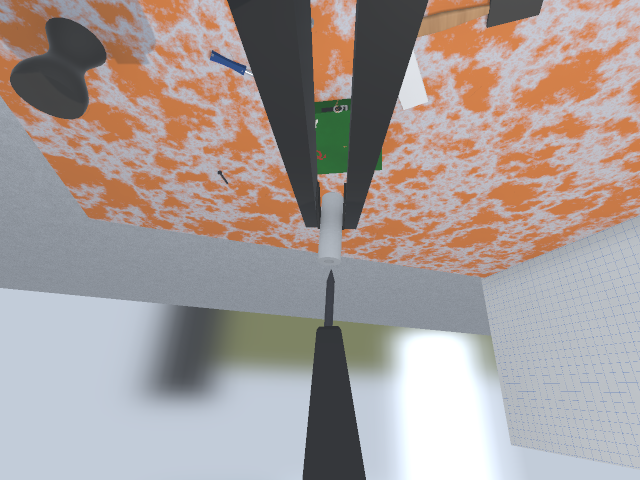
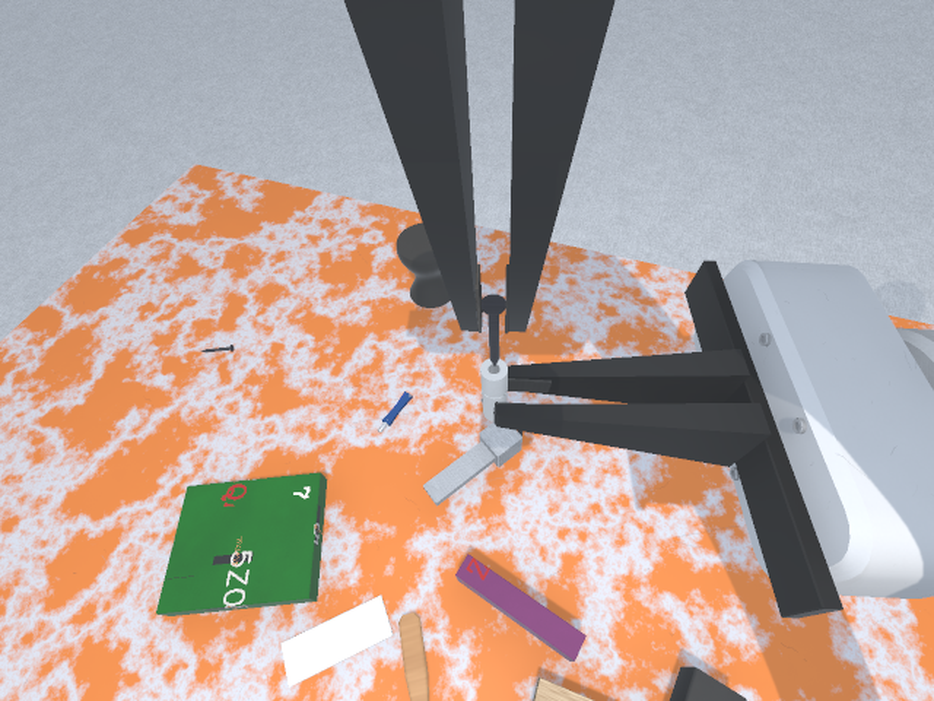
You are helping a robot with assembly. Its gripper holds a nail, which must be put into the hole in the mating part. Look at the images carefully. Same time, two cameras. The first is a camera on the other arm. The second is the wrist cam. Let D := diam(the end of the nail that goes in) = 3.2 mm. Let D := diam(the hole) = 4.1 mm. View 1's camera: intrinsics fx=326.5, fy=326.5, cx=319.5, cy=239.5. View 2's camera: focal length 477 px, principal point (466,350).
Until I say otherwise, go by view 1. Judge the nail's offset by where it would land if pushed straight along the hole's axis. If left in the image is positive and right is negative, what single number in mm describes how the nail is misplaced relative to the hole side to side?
-1 mm

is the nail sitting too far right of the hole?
yes
